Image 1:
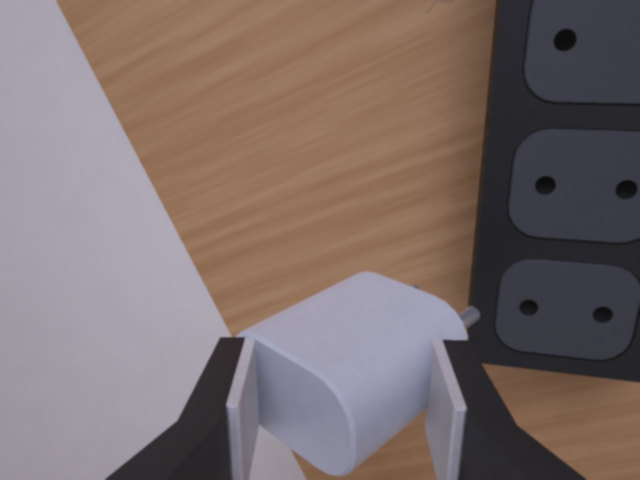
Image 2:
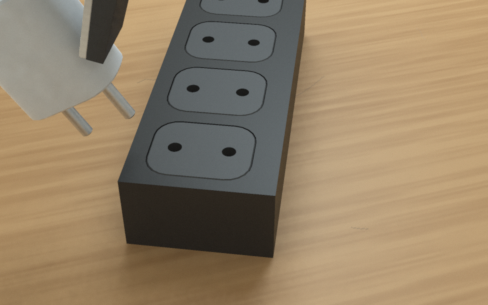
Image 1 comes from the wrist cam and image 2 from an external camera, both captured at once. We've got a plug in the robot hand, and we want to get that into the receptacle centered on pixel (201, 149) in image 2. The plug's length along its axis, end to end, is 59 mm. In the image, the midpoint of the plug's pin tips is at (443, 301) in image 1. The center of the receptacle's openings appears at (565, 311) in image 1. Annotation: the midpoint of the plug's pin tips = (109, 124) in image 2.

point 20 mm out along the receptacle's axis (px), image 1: (577, 349)
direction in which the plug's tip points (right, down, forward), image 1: [0.70, -0.29, 0.65]
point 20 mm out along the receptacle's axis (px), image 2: (199, 103)
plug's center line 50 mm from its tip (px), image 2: (13, 13)
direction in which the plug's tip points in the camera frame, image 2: [0.51, 0.68, 0.53]
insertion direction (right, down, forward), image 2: [0.00, 0.76, 0.65]
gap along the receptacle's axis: 5.9 mm
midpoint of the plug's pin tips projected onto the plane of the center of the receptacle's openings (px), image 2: (111, 137)
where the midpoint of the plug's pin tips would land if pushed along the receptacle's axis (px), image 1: (443, 292)
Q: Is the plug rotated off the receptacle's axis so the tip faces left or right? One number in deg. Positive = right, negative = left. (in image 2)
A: 30.0
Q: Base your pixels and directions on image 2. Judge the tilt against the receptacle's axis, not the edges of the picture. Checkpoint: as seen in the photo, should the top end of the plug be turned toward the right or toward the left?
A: right
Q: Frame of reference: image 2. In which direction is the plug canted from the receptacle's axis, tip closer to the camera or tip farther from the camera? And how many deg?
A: closer, 7.2°
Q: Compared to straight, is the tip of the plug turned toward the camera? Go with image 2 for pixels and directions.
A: Yes
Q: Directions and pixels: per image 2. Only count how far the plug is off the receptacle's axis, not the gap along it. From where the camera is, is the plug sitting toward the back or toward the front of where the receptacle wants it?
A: back
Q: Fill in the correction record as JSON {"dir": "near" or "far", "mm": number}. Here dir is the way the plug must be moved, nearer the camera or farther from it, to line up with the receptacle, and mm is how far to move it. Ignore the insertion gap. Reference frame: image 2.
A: {"dir": "near", "mm": 11.2}
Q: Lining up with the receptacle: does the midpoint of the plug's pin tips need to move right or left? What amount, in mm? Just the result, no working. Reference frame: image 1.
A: right, 31.6 mm
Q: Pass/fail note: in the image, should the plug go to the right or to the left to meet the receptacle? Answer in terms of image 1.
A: To the right
